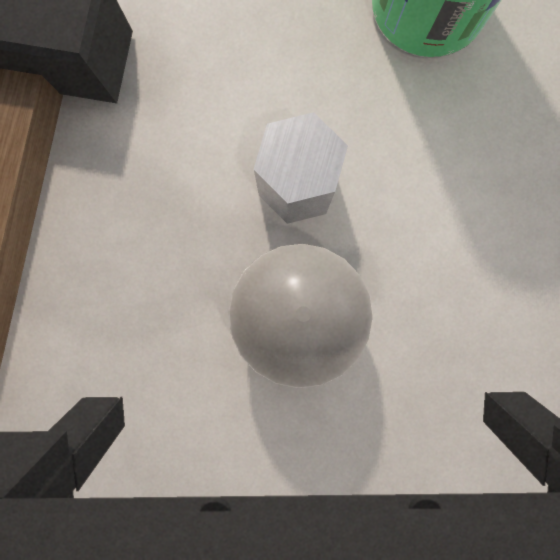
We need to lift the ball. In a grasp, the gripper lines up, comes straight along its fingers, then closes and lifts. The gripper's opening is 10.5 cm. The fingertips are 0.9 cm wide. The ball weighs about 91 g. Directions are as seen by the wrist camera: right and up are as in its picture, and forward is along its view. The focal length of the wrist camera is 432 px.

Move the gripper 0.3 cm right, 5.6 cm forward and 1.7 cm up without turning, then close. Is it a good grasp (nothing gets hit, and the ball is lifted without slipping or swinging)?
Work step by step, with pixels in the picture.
Open fingertips: (177, 330) and (427, 327)
Their height above the table: 5.3 cm
Way in: clear.
The fingers overlap it by 1.2 cm from their tips.
They meet a corner or a slope.
That's too steep for friction to hold.
Answer: No
